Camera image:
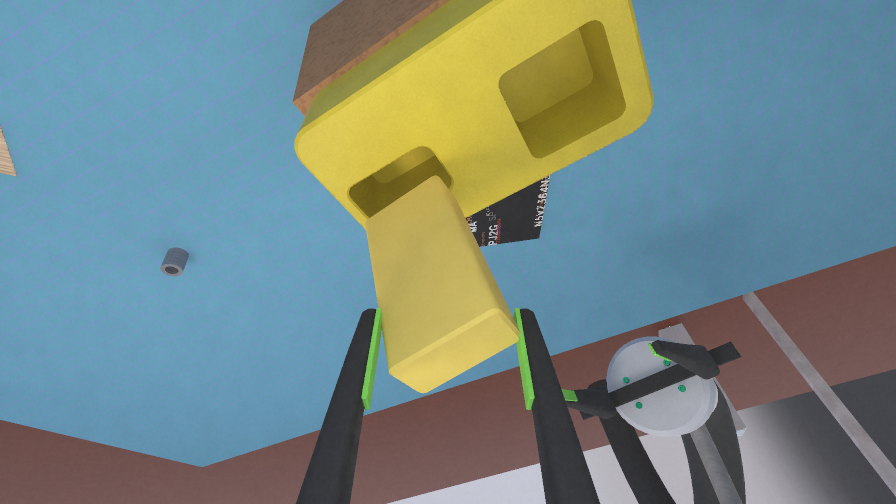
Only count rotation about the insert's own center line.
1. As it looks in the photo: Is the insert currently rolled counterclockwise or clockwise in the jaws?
counterclockwise
